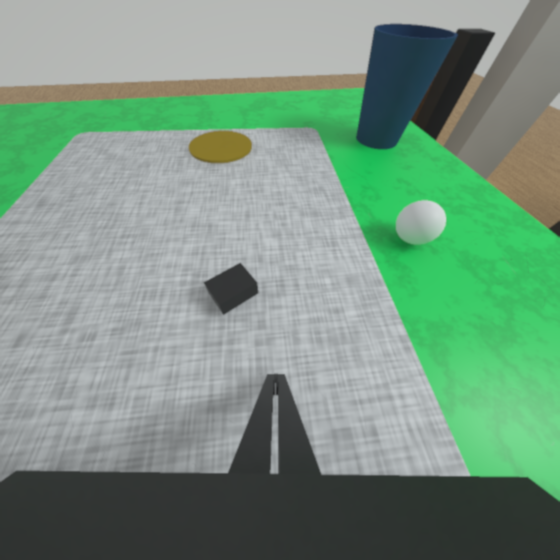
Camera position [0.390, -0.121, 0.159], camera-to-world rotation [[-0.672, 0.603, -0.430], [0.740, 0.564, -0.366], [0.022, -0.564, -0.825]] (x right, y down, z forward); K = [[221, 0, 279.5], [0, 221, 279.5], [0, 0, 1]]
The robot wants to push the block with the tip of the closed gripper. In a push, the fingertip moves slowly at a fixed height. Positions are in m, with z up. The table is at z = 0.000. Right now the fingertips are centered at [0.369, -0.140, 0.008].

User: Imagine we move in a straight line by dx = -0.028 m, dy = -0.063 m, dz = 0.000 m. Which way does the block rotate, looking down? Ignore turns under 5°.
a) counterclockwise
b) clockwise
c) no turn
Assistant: a

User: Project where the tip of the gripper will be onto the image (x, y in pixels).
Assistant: [241, 291]
